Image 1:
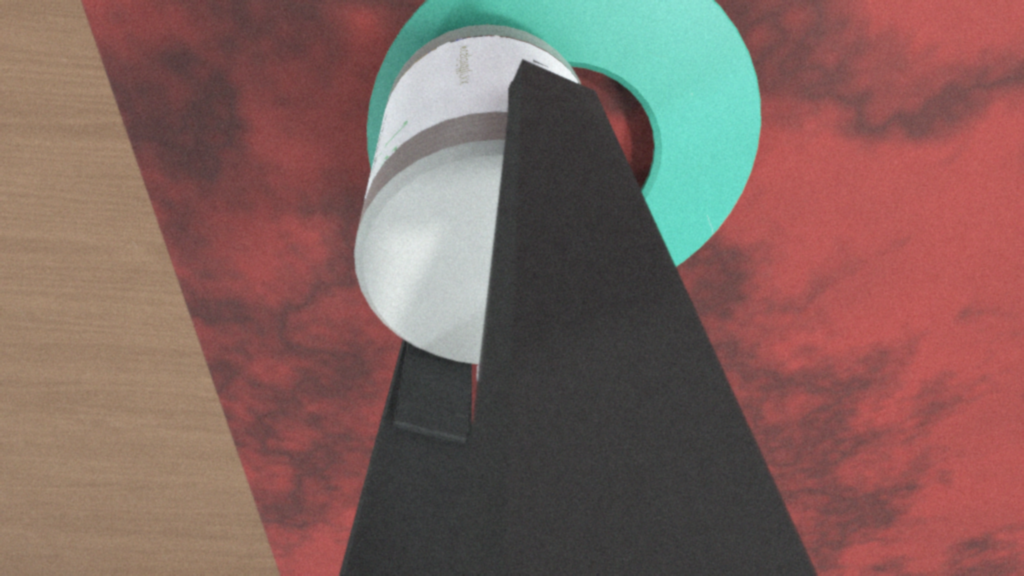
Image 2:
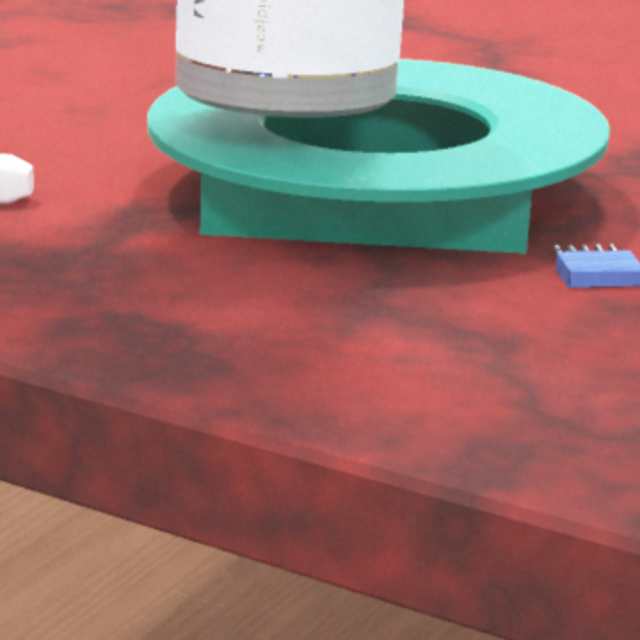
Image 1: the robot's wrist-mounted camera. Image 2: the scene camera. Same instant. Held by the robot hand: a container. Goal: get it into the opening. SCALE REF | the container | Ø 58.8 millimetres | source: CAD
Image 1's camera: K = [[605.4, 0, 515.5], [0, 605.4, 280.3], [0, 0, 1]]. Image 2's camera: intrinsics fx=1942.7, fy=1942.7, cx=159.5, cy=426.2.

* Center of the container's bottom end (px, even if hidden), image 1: (487, 126)
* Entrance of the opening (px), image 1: (559, 162)
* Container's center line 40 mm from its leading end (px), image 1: (493, 199)
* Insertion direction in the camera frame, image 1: [-0.01, -0.64, 0.77]
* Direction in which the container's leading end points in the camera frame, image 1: [-0.07, -0.64, 0.77]
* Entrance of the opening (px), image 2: (377, 117)
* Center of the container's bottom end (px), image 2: (284, 93)
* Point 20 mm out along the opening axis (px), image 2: (380, 44)
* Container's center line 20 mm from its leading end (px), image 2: (289, 17)
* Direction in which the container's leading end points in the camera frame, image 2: [-0.03, 0.92, 0.38]
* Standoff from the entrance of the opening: 9.9 mm
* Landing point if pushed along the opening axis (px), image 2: (283, 129)
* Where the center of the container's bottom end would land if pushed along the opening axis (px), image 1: (488, 112)

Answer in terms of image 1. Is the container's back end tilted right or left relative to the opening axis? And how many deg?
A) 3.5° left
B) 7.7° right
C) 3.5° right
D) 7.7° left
C

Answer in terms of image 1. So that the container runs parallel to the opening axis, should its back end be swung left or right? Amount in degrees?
Left, 3.5°

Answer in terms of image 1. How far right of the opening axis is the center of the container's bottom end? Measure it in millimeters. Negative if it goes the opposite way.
-21.7

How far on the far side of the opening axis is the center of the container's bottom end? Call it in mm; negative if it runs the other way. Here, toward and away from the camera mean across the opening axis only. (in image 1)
-18.6

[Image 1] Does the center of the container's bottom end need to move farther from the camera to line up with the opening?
Yes

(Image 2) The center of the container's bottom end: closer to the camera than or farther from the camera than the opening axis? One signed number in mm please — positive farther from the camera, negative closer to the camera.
-13.8

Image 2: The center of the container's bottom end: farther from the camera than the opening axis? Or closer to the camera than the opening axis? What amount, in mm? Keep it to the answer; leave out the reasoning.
Closer, 13.8 mm
